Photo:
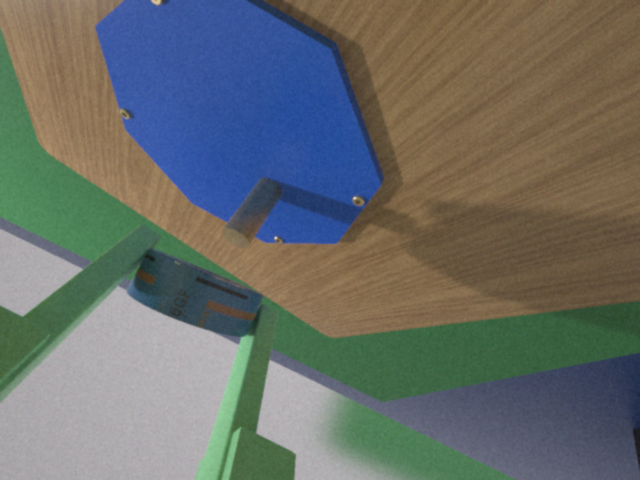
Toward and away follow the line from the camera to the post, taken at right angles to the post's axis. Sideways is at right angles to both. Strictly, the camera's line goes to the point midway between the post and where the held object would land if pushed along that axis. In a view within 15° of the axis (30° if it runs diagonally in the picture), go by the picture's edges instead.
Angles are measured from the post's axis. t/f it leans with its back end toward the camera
false

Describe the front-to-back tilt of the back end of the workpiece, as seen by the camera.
Leaning away from the camera

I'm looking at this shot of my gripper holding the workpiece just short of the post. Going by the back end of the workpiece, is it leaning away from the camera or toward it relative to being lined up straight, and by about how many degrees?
Away from the camera, 20°

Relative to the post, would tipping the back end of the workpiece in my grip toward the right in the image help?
No
